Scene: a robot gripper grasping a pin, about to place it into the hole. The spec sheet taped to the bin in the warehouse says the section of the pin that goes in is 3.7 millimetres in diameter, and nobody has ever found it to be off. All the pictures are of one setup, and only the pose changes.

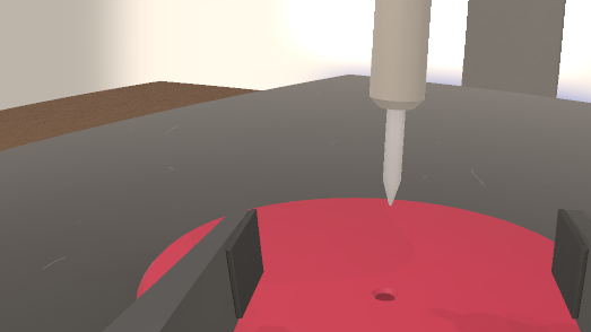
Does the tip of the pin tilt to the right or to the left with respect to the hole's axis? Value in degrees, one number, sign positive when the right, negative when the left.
0

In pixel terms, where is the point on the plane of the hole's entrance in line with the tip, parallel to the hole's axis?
(385, 294)

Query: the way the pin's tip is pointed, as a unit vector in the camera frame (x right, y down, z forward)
[-0.07, 0.96, 0.28]

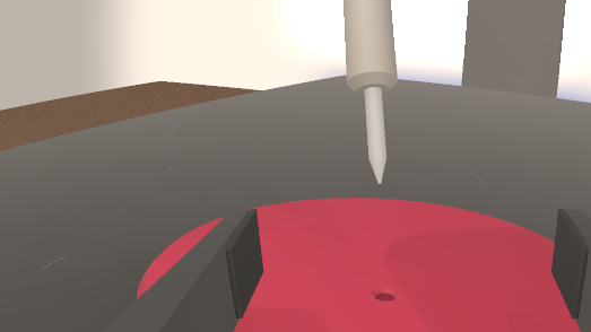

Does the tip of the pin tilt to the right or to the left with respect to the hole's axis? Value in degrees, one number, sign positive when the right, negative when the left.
+8

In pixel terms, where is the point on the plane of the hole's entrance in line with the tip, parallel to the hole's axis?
(374, 293)

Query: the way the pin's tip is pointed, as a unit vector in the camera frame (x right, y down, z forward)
[0.08, 0.97, -0.22]

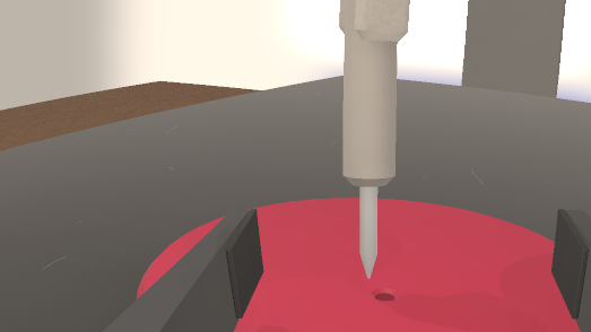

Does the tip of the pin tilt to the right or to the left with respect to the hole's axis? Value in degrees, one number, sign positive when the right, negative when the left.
+3

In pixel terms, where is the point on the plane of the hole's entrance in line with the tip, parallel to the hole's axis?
(367, 295)

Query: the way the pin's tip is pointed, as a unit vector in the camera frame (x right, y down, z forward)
[-0.02, 0.99, 0.14]

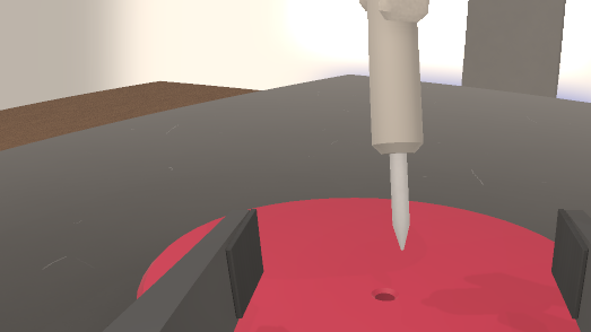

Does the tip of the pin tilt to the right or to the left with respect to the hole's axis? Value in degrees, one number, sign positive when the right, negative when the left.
+6

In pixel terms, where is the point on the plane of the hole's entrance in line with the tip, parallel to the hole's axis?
(399, 295)

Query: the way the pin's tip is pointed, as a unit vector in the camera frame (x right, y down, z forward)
[0.04, 1.00, -0.02]

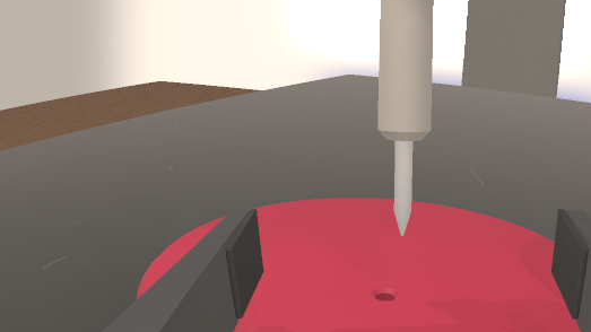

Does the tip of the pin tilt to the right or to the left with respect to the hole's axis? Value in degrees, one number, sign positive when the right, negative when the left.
+3

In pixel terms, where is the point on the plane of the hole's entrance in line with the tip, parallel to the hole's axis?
(398, 293)

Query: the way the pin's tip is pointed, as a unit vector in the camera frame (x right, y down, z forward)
[-0.02, 0.99, 0.16]

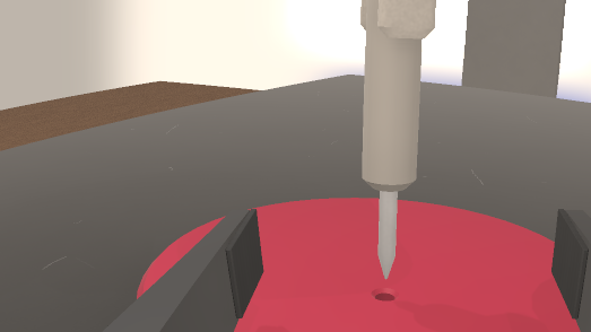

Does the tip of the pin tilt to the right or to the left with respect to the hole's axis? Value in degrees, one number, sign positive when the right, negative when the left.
+2

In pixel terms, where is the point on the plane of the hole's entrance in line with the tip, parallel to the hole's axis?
(384, 298)

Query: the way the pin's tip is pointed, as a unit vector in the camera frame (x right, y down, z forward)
[-0.04, 0.96, 0.26]

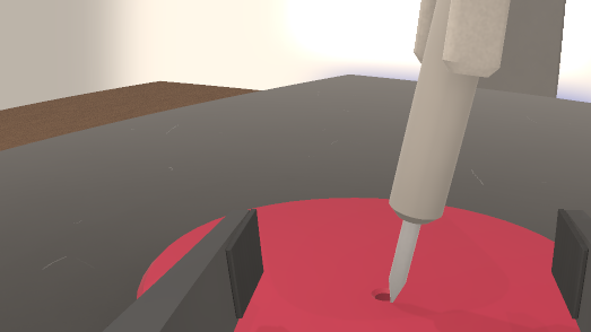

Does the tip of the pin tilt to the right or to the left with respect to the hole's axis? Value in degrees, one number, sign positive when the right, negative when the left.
-9

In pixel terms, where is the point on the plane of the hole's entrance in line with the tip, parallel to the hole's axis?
(391, 302)

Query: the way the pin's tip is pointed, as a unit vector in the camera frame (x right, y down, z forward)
[-0.23, 0.92, 0.32]
